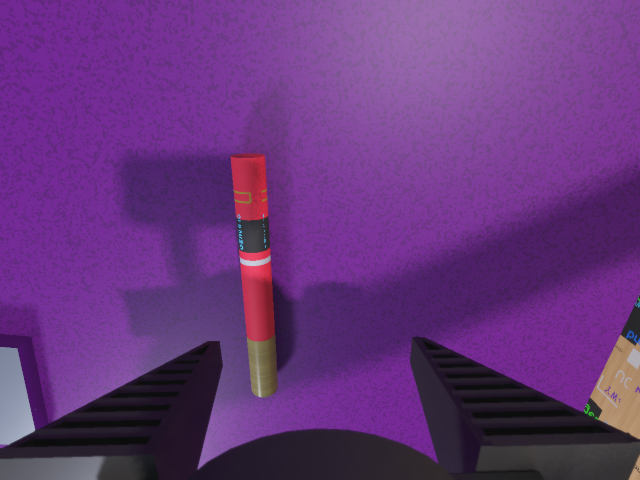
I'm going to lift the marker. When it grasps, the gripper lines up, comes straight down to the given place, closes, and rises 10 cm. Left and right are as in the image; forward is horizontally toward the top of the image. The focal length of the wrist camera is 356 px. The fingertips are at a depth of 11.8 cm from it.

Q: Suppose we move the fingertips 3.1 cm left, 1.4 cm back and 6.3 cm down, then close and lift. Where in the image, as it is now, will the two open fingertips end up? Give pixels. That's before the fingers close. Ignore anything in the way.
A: [193, 293] and [316, 291]

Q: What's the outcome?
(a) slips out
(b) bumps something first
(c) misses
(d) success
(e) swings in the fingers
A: c
